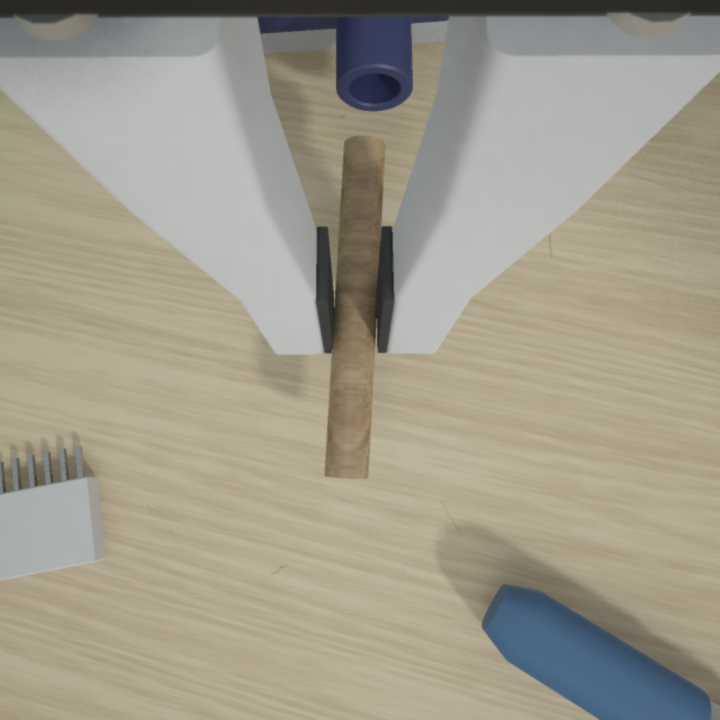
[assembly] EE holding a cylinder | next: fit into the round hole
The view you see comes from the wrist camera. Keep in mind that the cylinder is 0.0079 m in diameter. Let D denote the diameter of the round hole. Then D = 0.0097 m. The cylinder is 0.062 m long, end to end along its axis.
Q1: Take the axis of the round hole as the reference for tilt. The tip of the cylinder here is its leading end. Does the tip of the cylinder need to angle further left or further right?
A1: Further left
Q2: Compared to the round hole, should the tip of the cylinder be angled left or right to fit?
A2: Left.
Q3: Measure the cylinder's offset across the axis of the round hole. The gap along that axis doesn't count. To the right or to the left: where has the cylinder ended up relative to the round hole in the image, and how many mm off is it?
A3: To the left, 2 mm
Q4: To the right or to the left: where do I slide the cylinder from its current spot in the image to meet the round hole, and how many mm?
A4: To the right, 2 mm
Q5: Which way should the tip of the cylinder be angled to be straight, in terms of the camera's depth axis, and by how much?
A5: Away from the camera, 4°
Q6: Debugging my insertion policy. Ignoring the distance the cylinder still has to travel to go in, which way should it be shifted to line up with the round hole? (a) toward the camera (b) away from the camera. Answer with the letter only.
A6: a
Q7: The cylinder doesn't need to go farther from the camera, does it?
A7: No, it doesn't.
